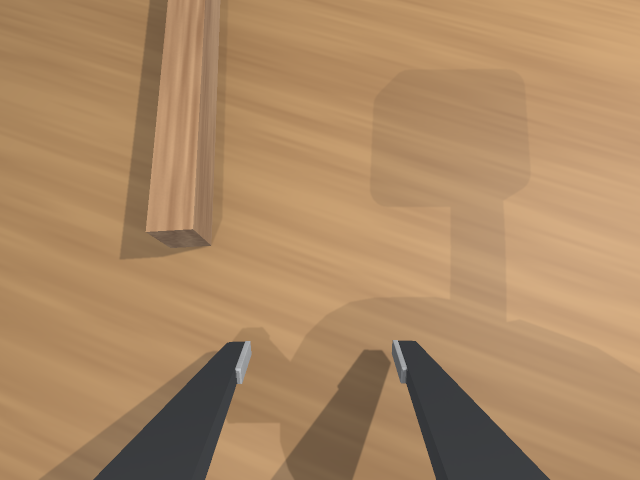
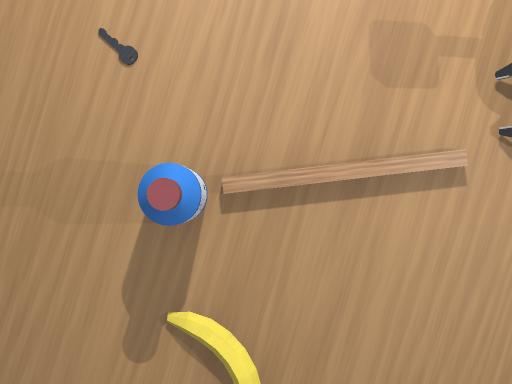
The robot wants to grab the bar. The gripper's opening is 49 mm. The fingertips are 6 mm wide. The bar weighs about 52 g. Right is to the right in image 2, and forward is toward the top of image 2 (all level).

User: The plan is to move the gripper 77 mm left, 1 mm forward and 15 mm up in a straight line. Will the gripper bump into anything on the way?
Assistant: No
